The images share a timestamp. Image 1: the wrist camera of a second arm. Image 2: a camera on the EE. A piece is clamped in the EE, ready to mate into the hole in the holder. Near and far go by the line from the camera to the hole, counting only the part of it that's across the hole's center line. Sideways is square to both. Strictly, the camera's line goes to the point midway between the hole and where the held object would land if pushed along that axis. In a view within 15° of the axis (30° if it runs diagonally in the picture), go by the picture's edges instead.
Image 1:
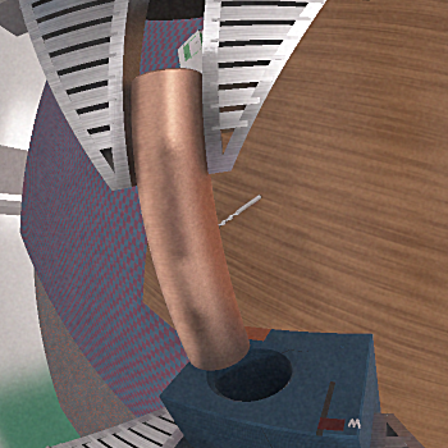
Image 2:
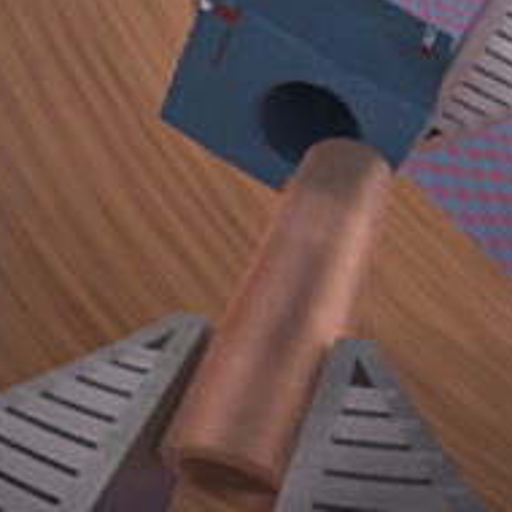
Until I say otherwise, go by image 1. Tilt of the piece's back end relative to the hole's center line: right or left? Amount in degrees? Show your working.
Leading end at [218, 349]
50 mm back along its center line: [168, 124]
If it were straight, that would be at [175, 123]
The difference has a component of 7.1 px left
At about 4.71 px/mm, that's 7.1 / 4.71 = 1.5 mm
Its back end leans asin(1.5 / 50) = 2° that way, so its leading end points right
=> 2° left
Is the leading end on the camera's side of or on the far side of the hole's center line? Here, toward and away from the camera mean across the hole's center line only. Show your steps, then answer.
Image 1: leading end at [218, 349], hole at [250, 368]
Image 2: leading end at [347, 176], hole at [305, 131]
Let g be the gap along the axis, d the offset away from image 1's camera, and s the offset to the right in image 1
s ≈ -5.6 mm
In image 1 it looks 6.2 mm out along the axis: 0.79 g + 0.61 d + 0.03 s = 6.2
In image 2 it looks 9.9 mm across the axis (right is positive): 0.66 d - 0.75 s = 9.9
Solving: g = 1.4 mm, d = 8.6 mm
=> Far side
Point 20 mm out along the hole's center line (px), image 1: [226, 286]
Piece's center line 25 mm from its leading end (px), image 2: [308, 277]
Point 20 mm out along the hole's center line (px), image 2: [263, 202]
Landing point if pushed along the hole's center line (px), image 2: [349, 172]
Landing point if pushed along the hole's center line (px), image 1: [220, 353]
